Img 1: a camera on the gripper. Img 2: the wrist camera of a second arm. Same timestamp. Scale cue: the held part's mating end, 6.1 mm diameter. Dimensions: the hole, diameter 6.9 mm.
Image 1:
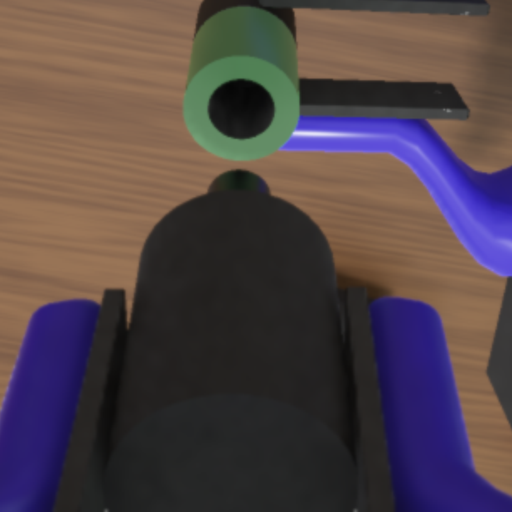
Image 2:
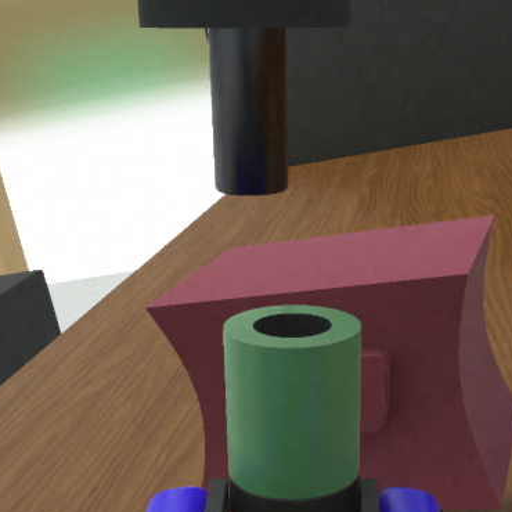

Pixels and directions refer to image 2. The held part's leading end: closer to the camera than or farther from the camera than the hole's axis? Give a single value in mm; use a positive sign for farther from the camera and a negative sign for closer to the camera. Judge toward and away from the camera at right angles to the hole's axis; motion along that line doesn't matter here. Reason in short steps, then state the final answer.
Image 2: tip at (251, 189), hole at (292, 325)
Image 1: tip at (238, 195), hole at (241, 109)
Let g be the gap along the axis, d the offset away from image 2's camera, and s the offset to the right in image 2
s ≈ -3.2 mm
In image 2 it looks 11.3 mm out along the axis: 0.95 g + 0.31 d + 0.01 s = 11.3
In image 1 it looks 0.2 mm across the axis (right is positive): -1.0 d - 0.03 s = 0.2
Solving: g = 12.0 mm, d = -0.1 mm
Answer: -0.1

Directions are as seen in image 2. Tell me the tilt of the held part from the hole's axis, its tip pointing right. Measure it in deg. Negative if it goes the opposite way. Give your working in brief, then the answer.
Tip at (251, 189)
10 mm back along its center line: (247, 63)
If it were straight, that would be at (248, 63)
The difference has a component of 0.5 px left
At about 12.65 px/mm, that's 0.5 / 12.65 = 0.0 mm
Its tail end leans asin(0.0 / 10) = 0° that way
Answer: 0

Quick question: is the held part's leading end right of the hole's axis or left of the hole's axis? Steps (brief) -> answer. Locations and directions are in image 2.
Tip at (251, 189), hole at (292, 325)
Gap along the axis ≈ 11.9 mm
Pushed straight in, it lands at (255, 326)
Its miss has a component of 37.0 px left
Scale that way ≈ 11.49 px/mm
Offset = 37.0 / 11.49 = 3.2 mm
Answer: Left
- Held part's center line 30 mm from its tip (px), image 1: (233, 415)
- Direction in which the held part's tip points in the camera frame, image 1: [-0.02, -0.45, 0.89]
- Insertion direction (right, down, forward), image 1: [0.00, -0.44, 0.90]
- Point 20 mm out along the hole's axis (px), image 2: (289, 88)
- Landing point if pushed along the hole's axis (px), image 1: (241, 137)

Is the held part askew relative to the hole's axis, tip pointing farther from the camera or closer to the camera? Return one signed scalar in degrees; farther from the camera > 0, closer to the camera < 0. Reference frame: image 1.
0

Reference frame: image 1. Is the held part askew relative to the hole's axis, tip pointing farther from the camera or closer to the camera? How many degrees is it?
0°
